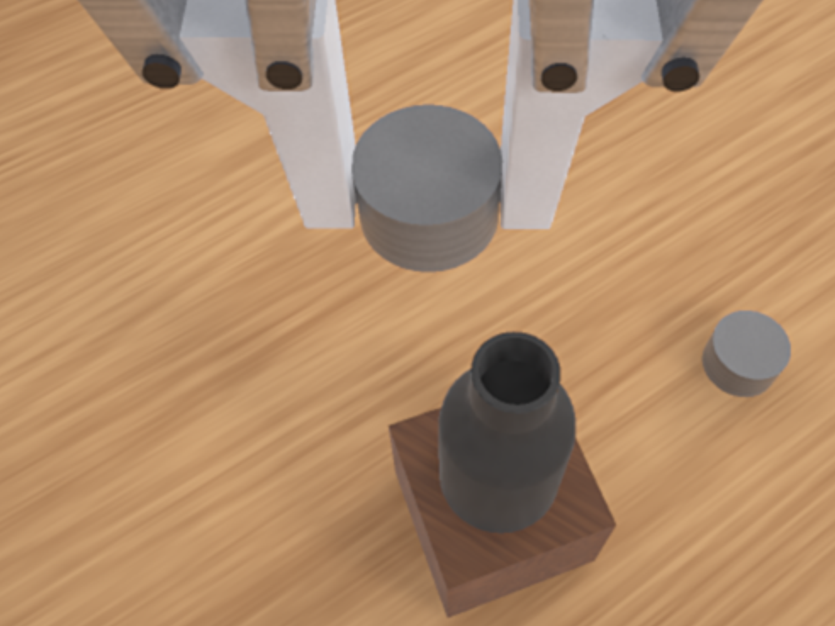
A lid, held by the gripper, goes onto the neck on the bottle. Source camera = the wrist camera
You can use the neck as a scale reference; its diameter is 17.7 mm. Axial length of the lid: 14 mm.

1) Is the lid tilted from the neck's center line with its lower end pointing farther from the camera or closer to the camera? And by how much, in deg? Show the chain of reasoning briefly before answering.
Lower end at (429, 213)
10 mm back along its center line: (427, 177)
If it were straight, that would be at (428, 177)
The difference has a component of 0.1 px closer to the camera
At about 4.99 px/mm, that's 0.1 / 4.99 = 0.0 mm
Its upper end leans asin(0.0 / 10) = 0° that way
=> 0°
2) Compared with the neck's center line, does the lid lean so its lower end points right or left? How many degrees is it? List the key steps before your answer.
Lower end at (429, 213)
10 mm back along its center line: (427, 177)
If it were straight, that would be at (428, 177)
The difference has a component of 0.8 px left
At about 6.21 px/mm, that's 0.8 / 6.21 = 0.1 mm
Its upper end leans asin(0.1 / 10) = 1° that way, so its lower end points right
=> 1° right
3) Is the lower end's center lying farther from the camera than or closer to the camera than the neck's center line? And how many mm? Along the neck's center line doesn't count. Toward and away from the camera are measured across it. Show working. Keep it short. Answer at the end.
Lower end at (429, 213), neck at (516, 370)
Gap along the axis ≈ 32.0 mm
Pushed straight on, it lands at (432, 305)
Its miss has a component of 59.6 px farther from the camera
Scale that way ≈ 4.48 px/mm
Offset = 59.6 / 4.48 = 13.3 mm
=> 13.3 mm farther
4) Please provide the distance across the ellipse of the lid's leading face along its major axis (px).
139
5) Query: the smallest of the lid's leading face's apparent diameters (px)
113
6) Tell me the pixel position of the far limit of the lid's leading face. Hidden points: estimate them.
(434, 159)
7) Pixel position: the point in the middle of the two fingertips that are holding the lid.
(428, 196)
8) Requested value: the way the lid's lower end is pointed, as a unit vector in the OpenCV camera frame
[0.00, 0.49, 0.87]
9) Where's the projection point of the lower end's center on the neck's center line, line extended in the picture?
(529, 286)
